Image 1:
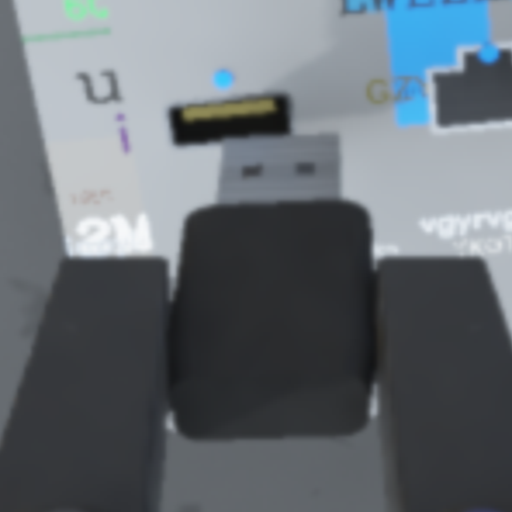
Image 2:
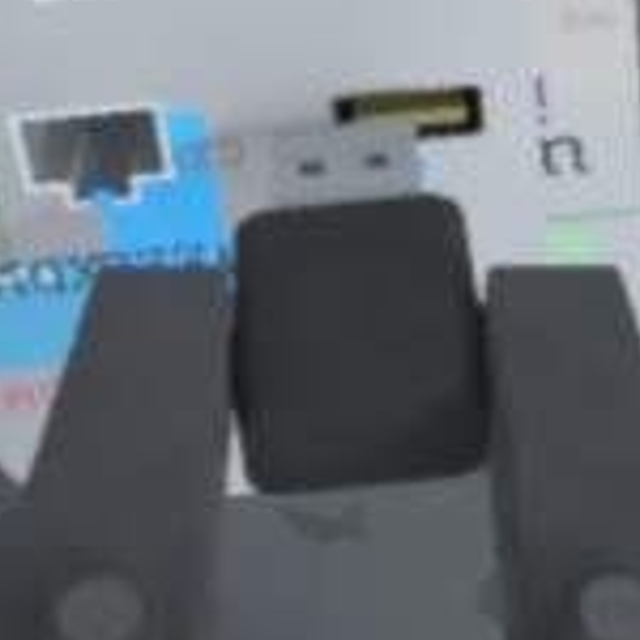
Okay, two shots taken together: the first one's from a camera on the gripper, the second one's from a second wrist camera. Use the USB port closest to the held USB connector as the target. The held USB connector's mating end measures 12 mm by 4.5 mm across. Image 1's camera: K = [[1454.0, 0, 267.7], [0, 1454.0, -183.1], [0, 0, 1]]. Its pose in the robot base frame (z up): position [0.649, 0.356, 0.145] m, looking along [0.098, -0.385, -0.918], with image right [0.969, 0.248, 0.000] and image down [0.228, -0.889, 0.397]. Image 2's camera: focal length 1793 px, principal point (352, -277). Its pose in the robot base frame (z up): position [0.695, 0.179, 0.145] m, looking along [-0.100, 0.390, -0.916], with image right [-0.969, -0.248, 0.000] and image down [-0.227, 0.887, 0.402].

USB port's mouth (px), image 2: (409, 115)
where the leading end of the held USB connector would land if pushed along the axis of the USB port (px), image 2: (344, 111)
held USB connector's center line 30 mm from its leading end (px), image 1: (270, 376)
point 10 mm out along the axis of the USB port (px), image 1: (227, 180)
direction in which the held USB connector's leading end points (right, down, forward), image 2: [-0.04, -0.38, 0.92]
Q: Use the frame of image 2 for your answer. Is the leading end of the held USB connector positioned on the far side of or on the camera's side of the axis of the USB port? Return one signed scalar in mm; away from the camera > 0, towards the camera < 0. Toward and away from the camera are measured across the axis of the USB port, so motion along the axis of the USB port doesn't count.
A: -0.6
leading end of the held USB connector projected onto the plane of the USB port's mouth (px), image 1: (282, 124)
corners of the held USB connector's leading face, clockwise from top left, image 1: (222, 137), (339, 131), (342, 167), (227, 172)
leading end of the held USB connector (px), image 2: (344, 145)
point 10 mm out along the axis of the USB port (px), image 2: (412, 190)
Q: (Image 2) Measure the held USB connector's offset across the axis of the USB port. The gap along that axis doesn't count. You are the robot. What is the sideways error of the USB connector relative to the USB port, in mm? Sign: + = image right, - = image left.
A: -5.6 mm
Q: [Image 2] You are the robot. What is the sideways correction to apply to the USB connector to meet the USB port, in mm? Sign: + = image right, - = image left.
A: +5.6 mm
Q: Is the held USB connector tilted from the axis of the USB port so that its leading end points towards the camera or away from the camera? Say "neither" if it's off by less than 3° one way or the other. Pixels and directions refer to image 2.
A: neither
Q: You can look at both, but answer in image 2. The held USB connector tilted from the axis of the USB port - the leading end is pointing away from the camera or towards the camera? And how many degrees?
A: away, 1°
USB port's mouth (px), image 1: (229, 121)
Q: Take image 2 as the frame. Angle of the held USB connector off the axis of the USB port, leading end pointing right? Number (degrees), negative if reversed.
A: -2
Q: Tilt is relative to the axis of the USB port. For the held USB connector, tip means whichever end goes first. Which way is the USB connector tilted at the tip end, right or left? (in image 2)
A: Left
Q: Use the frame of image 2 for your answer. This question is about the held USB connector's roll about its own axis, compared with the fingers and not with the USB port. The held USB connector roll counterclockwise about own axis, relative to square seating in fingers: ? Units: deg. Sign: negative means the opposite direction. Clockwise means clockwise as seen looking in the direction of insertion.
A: 5
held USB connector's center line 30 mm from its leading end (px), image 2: (361, 409)
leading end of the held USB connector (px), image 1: (282, 152)
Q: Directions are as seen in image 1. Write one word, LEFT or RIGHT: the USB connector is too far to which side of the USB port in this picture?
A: RIGHT
